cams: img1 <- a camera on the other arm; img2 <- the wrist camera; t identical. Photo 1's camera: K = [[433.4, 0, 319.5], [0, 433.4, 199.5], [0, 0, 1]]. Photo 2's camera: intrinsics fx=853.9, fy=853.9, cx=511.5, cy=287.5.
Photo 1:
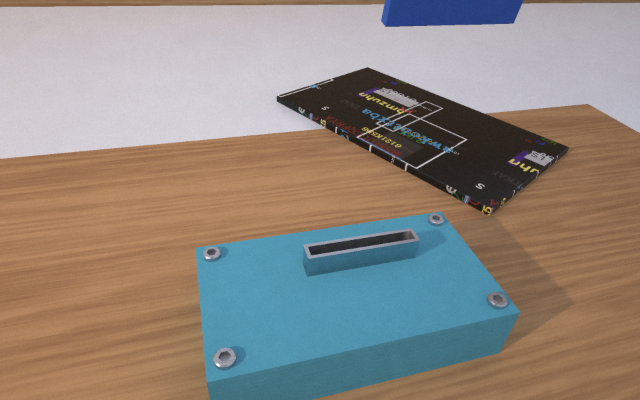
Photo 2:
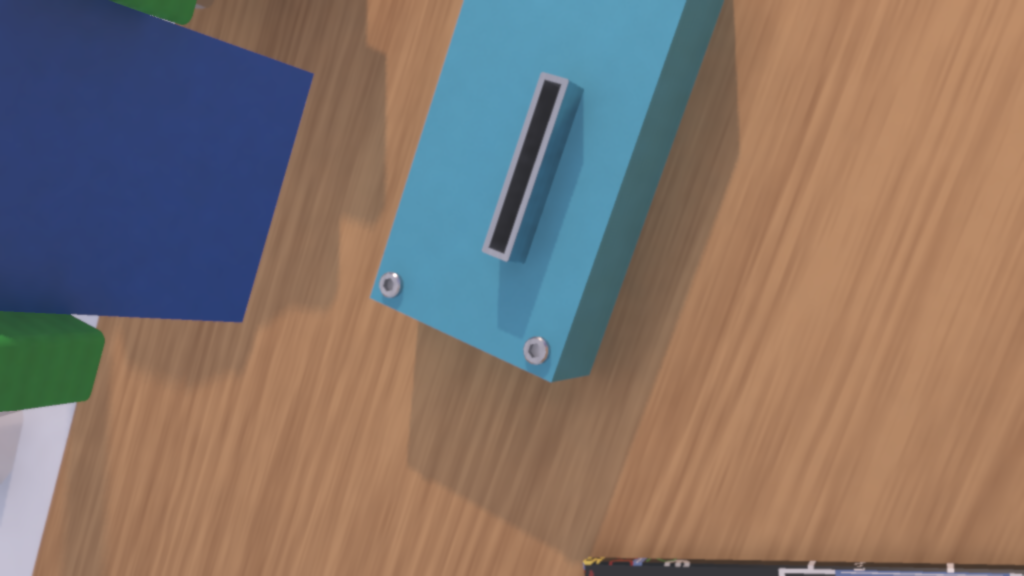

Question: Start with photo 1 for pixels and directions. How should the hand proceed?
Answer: Swing the held piece's rear end 5° to the left and 8° away from the viewer, pivoting on its leading end. Move the held piece 12.8 mm to the left and 8.5 mm toward the viewer. Then push it straight in.
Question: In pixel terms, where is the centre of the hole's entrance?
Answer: [362, 242]
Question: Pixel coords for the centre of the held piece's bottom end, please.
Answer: [449, 22]
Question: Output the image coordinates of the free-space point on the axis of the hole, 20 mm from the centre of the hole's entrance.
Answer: [369, 196]
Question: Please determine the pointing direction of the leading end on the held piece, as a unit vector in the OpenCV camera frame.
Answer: [-0.10, 0.69, 0.72]
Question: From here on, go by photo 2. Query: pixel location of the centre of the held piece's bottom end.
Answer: [272, 198]
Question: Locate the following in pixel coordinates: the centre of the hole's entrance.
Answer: [524, 167]
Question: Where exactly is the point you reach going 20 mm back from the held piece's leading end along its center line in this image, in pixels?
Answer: [141, 172]
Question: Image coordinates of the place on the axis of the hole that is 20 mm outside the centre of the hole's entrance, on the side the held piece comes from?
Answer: [479, 152]
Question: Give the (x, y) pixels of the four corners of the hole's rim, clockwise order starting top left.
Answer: [544, 79], [561, 84], [504, 254], [488, 247]
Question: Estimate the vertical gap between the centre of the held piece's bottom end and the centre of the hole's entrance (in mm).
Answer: 72.7
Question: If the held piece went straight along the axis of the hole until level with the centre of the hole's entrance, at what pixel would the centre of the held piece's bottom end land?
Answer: [505, 235]
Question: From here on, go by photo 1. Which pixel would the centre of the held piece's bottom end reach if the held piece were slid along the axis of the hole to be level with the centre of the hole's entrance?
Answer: [401, 234]
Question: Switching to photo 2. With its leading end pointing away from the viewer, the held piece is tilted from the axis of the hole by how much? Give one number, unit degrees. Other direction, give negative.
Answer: -9
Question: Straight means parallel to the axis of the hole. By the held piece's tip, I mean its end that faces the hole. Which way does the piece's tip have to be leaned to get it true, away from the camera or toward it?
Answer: Away
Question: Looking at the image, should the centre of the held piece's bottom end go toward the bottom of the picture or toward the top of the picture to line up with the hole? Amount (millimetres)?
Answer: 15.4 mm up
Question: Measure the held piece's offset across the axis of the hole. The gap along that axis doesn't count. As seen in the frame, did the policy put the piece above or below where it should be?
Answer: Below
